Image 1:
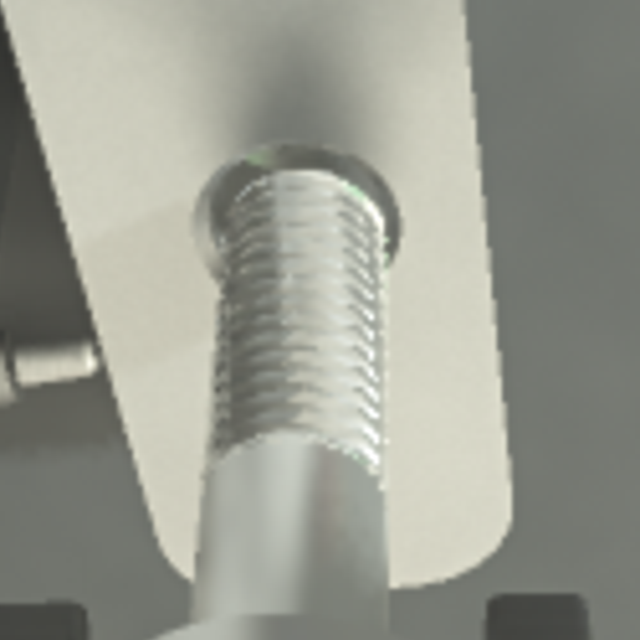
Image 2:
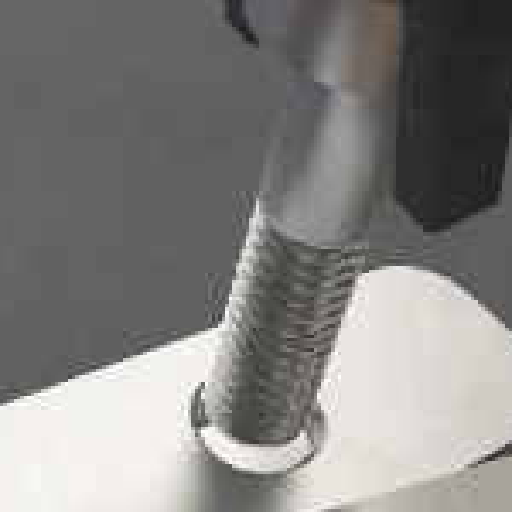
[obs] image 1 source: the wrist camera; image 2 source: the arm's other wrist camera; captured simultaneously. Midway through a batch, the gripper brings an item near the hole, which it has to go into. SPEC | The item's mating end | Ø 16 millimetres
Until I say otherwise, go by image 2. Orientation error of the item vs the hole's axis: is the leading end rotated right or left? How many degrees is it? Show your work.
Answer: Leading end at (255, 408)
50 mm back along its center line: (343, 126)
If it were straight, that would be at (338, 120)
The difference has a component of 6.5 px right
At about 8.24 px/mm, that's 6.5 / 8.24 = 0.8 mm
Its back end leans asin(0.8 / 50) = 1° that way, so its leading end points left
Answer: left, 1 deg
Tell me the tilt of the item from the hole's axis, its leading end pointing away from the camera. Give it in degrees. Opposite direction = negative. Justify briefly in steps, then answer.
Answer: Leading end at (255, 408)
50 mm back along its center line: (343, 126)
If it were straight, that would be at (338, 120)
The difference has a component of 4.6 px toward the camera
At about 4.14 px/mm, that's 4.6 / 4.14 = 1.1 mm
Its back end leans asin(1.1 / 50) = 1° that way, so its leading end points away from the camera
Answer: +1
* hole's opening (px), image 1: (297, 230)
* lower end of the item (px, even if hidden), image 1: (305, 233)
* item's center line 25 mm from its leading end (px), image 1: (298, 405)
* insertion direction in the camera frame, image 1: [-0.05, -0.71, 0.70]
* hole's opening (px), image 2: (258, 417)
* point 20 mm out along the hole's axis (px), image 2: (289, 314)
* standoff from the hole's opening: 1.4 mm
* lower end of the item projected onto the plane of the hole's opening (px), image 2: (253, 414)
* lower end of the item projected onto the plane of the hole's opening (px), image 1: (304, 225)
